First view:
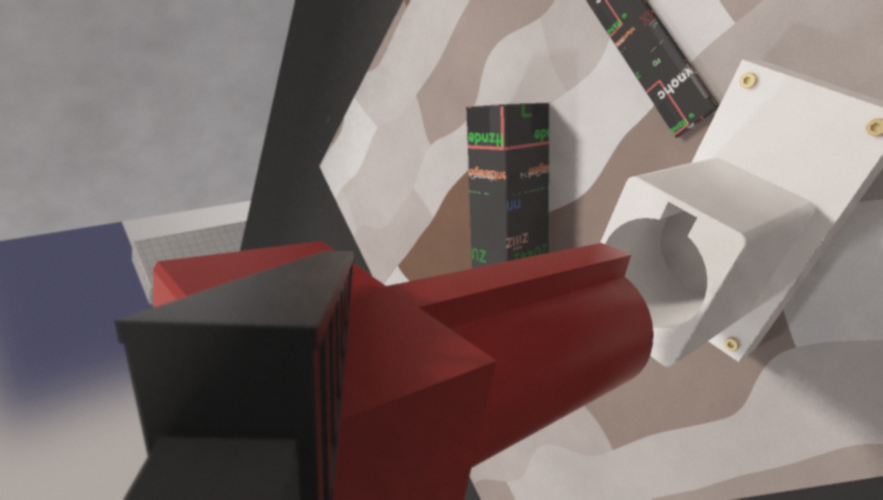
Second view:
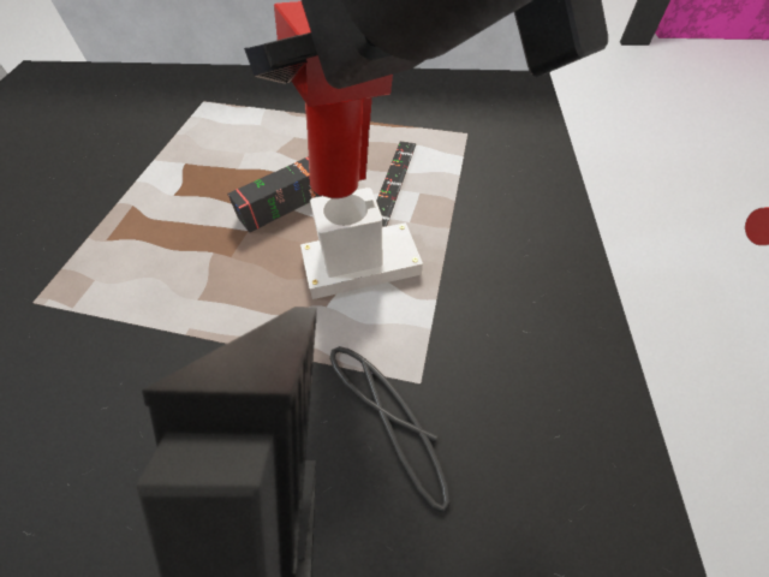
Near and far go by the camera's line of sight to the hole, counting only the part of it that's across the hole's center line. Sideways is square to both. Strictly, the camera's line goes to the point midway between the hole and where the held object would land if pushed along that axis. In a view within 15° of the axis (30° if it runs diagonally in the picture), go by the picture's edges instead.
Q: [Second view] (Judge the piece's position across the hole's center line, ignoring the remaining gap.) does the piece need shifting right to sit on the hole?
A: yes
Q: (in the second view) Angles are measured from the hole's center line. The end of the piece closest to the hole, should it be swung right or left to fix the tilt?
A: It should be swung right.
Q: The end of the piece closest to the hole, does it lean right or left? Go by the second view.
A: It leans left.
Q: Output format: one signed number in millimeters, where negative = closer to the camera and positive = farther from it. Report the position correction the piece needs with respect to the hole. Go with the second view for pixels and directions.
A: 4.3
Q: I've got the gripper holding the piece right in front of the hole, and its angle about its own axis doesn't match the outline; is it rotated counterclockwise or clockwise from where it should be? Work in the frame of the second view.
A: It's rotated 11° counterclockwise from where it should be.
